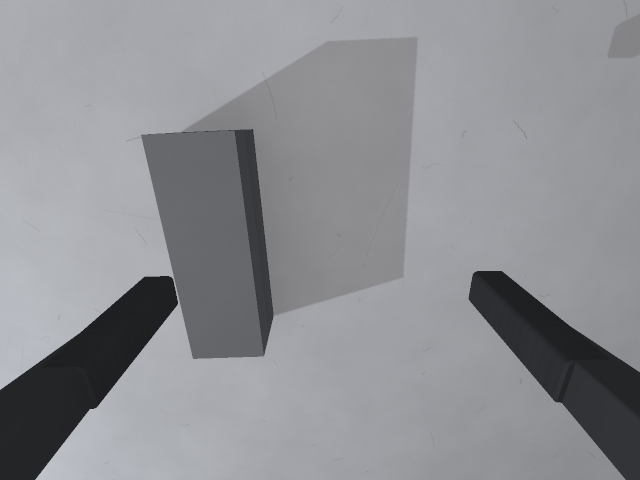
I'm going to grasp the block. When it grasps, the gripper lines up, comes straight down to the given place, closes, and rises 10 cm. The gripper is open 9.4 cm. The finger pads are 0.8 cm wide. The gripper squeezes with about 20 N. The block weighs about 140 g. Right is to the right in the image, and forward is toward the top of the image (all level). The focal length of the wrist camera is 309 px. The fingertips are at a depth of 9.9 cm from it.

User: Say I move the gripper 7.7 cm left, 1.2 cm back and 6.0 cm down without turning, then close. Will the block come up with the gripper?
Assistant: Yes.

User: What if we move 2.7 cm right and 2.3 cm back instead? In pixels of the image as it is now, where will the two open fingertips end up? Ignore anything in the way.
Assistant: (264, 349) and (535, 345)

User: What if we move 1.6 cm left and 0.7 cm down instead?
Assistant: (139, 280) and (414, 275)

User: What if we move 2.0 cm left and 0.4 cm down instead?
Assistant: (120, 284) and (402, 280)

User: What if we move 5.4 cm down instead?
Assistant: (224, 234) and (418, 231)
